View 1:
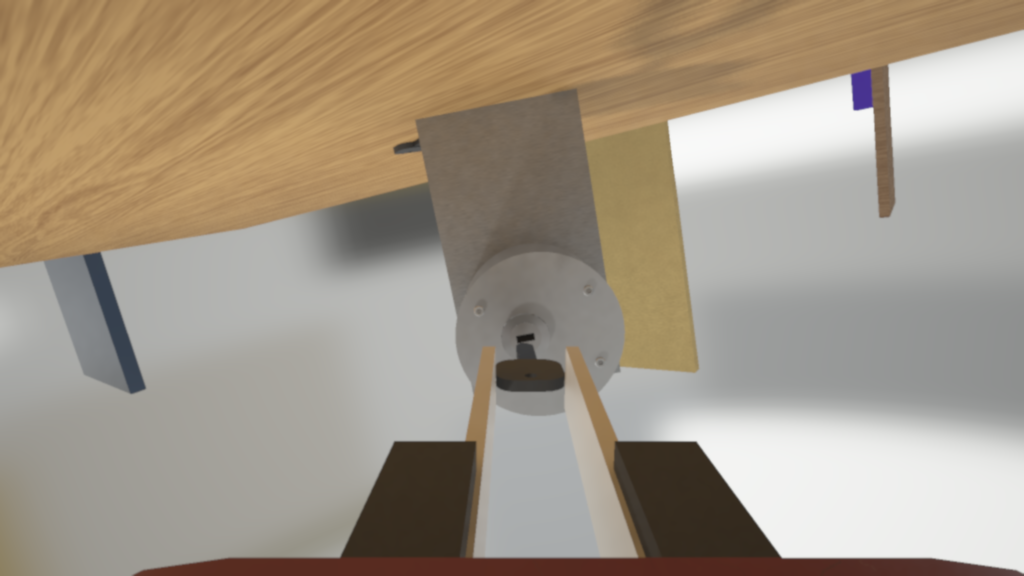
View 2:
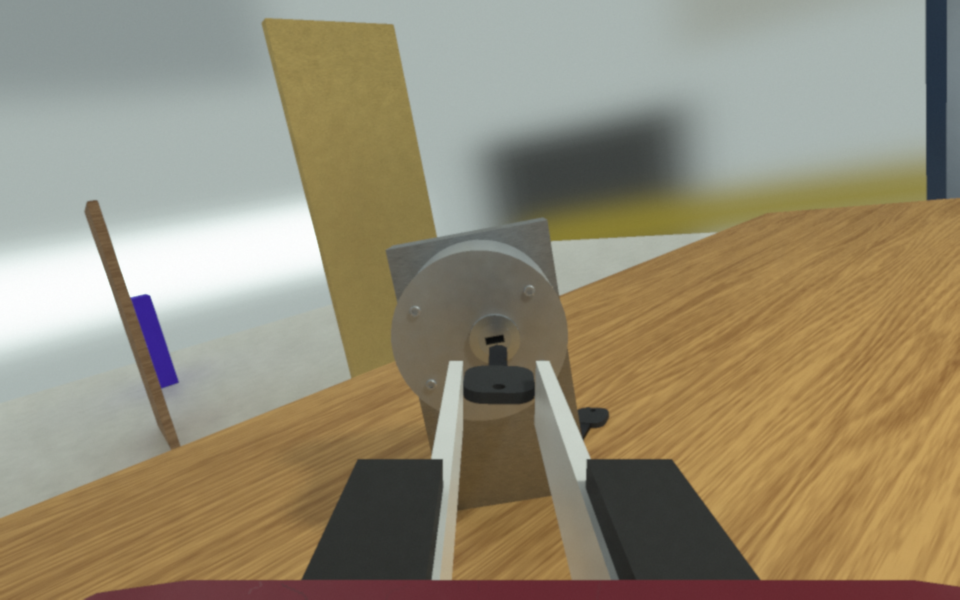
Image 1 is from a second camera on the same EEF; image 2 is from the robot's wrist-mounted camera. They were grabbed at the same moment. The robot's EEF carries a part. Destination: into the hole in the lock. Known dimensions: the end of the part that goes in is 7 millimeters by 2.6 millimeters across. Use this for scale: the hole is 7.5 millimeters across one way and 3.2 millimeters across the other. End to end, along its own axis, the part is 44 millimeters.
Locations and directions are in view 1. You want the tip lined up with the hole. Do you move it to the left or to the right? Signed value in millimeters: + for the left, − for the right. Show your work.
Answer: Tip at [523, 346], hole at [525, 338]
Gap along the axis ≈ 11.0 mm
Pushed straight in, it lands at [522, 338]
Its miss has a component of 3.3 px to the left
Scale that way ≈ 2.45 px/mm
Offset = 3.3 / 2.45 = 1.3 mm
Answer: -1.3
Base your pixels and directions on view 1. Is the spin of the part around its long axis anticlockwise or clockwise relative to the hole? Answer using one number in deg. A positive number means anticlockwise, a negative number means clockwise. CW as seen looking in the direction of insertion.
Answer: -11
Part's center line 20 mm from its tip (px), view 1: [526, 361]
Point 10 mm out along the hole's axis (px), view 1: [526, 345]
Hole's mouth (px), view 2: [494, 339]
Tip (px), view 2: [498, 348]
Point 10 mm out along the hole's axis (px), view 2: [495, 347]
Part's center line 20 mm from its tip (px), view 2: [498, 367]
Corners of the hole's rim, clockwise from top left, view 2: [484, 337], [503, 334], [504, 342], [486, 345]
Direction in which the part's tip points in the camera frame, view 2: [0.03, -0.23, 0.97]
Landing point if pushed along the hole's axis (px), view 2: [498, 339]
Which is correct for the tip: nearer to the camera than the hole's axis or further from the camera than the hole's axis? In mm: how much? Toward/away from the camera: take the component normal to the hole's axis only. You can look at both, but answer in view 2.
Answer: Nearer, 0.1 mm
